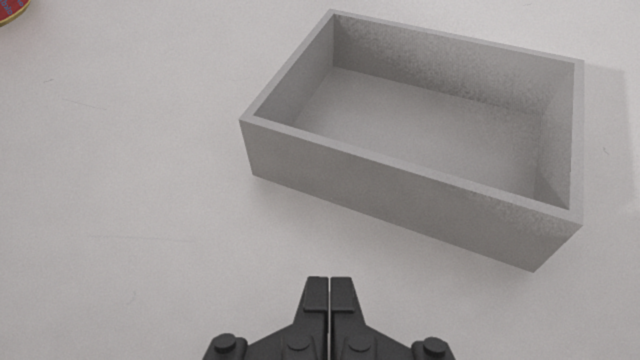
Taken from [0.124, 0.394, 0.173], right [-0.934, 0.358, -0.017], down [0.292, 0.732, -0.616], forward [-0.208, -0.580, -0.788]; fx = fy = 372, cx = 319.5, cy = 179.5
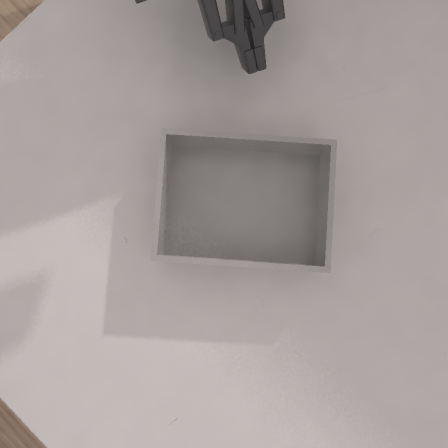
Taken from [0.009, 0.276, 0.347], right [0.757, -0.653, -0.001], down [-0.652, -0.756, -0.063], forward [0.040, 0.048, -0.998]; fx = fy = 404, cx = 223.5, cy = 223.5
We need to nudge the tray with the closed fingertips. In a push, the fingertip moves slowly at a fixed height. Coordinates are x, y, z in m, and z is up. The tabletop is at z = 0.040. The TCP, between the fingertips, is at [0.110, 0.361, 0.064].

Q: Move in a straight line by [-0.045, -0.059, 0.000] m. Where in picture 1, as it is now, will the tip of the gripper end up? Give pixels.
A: [377, 136]

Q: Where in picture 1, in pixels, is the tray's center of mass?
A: [412, 127]

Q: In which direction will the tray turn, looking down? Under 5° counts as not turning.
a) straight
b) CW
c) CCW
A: b
